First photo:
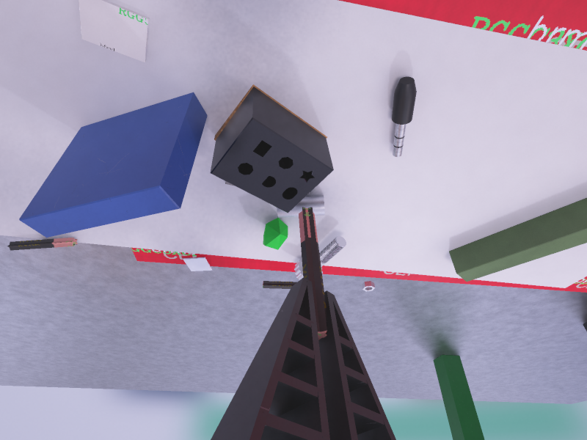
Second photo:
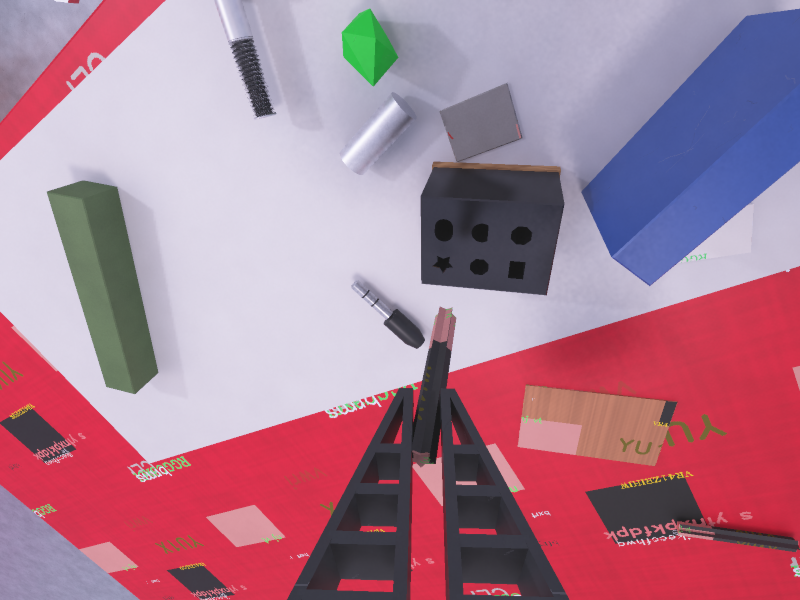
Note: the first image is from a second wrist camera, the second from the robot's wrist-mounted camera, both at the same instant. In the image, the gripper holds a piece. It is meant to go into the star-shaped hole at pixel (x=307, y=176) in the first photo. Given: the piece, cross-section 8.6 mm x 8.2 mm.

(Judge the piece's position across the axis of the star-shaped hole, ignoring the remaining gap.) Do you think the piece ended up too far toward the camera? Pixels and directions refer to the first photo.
Yes
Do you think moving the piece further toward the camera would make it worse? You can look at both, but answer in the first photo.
Yes
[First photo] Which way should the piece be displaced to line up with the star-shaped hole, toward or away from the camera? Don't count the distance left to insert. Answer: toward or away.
away
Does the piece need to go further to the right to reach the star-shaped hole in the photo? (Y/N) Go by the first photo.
Y
